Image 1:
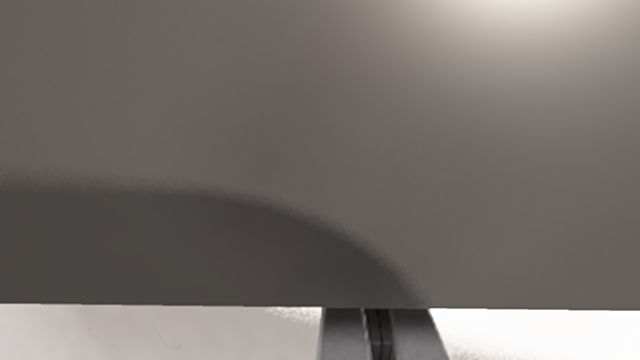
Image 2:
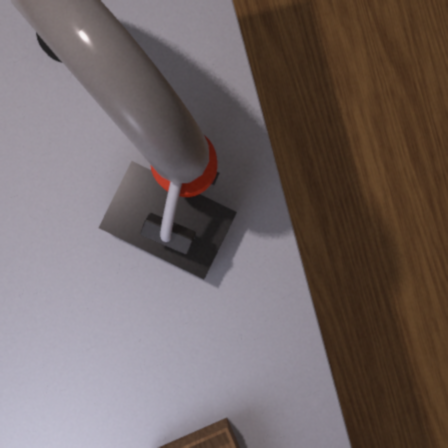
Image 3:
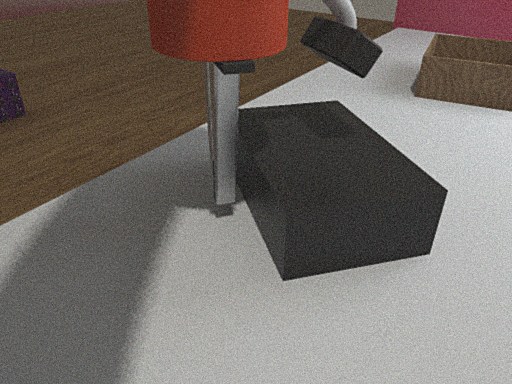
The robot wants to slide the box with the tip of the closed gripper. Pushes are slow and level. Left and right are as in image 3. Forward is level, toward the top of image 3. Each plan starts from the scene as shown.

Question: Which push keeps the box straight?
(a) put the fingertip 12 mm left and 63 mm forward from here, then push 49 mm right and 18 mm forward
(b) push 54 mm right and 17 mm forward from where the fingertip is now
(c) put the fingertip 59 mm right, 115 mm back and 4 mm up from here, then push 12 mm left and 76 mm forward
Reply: (b)

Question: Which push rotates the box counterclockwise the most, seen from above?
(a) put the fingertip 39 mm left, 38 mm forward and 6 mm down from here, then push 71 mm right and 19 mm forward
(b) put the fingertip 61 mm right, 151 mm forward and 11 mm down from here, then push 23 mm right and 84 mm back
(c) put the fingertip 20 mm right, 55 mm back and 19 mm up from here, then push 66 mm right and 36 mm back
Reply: (c)

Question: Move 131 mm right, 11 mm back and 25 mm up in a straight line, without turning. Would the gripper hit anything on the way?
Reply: Yes.

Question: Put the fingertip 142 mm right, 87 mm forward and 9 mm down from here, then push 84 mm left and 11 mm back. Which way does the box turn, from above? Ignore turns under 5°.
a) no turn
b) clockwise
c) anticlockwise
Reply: c

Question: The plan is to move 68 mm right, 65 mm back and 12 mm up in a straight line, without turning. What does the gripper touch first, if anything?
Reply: The box

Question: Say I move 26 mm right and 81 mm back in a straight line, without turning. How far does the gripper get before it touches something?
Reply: All the way
